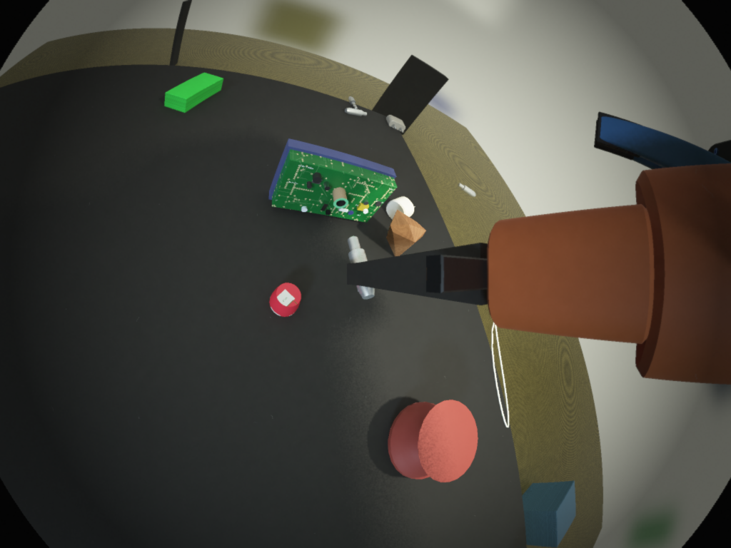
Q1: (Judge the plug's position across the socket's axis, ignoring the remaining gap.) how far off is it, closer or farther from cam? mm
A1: closer, 9.3 mm

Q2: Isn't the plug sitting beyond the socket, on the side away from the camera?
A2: No

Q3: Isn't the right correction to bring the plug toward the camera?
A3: No

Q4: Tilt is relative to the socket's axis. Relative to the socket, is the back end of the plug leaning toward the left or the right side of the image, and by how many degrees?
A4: Toward the right side, 4 degrees

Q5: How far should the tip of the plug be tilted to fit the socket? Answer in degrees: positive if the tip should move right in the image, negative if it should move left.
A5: +4°

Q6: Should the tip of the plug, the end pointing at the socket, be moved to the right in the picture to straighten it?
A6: Yes

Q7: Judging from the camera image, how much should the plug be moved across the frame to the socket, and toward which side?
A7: 4.0 mm toward the left

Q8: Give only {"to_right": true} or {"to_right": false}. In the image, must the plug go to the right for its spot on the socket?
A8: {"to_right": false}

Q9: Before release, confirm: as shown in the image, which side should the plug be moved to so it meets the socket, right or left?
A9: Left
